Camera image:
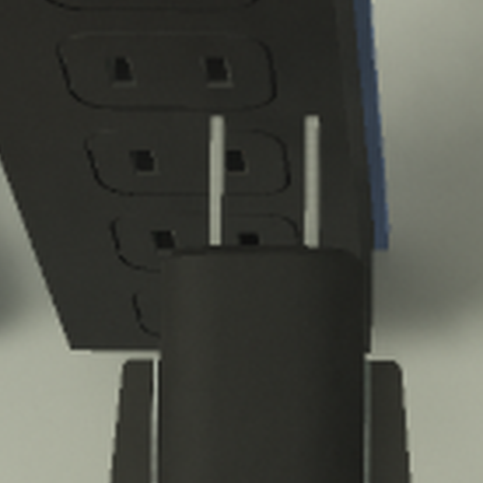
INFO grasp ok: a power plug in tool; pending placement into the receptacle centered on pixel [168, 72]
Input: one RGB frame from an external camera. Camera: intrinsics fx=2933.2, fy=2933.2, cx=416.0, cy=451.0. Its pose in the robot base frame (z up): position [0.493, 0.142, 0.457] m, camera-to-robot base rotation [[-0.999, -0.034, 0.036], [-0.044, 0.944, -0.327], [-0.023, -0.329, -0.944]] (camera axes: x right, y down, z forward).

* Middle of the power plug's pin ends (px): (266, 119)
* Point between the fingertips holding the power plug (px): (262, 361)
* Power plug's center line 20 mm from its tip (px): (264, 267)
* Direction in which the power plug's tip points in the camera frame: [0.01, -1.00, 0.09]
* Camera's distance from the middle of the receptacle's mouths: 38.9 cm
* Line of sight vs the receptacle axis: 64°
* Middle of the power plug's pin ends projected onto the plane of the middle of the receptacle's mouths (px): (266, 107)
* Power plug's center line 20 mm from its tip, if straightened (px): (261, 257)

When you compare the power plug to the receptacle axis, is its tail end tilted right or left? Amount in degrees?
2° right

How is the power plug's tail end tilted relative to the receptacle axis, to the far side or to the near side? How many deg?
14° to the far side

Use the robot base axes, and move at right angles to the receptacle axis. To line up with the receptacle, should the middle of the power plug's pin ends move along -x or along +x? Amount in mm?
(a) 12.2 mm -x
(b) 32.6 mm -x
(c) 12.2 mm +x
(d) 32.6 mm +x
c

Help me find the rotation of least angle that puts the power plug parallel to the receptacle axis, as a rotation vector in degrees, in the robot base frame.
[14, 0, 0]

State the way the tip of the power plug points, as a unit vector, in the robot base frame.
[0.03, -0.97, 0.24]

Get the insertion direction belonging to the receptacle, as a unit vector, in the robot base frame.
[0.03, -1.00, 0.00]

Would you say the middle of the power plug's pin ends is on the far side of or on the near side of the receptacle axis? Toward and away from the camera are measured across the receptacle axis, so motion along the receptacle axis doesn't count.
Far side

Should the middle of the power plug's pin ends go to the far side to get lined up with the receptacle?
No

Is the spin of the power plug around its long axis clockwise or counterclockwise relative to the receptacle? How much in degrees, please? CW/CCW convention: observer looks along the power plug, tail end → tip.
0°
